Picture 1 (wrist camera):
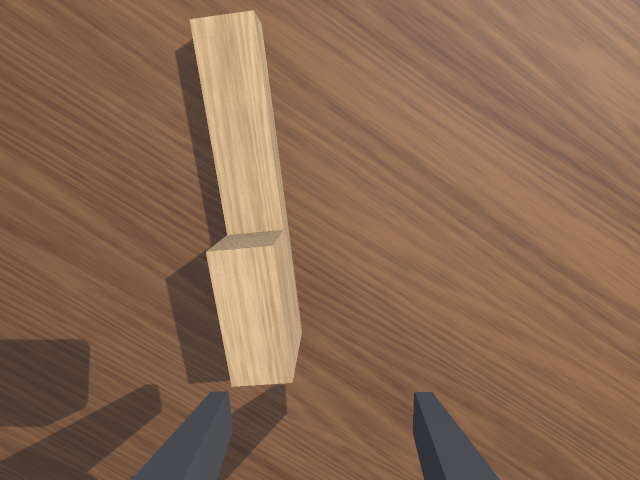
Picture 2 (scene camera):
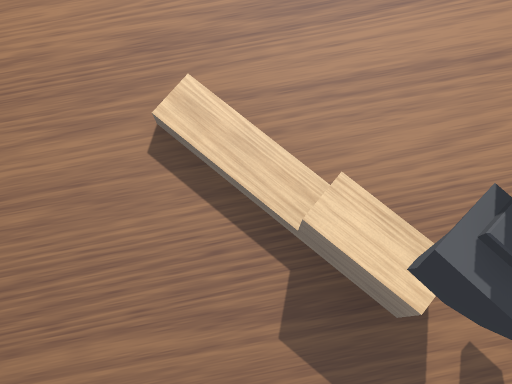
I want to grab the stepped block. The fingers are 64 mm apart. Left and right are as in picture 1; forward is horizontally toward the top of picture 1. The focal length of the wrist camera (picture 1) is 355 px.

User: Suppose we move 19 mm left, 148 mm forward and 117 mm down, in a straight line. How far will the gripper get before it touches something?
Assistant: About 45 mm

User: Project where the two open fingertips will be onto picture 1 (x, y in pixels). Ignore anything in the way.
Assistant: [241, 44] and [353, 39]
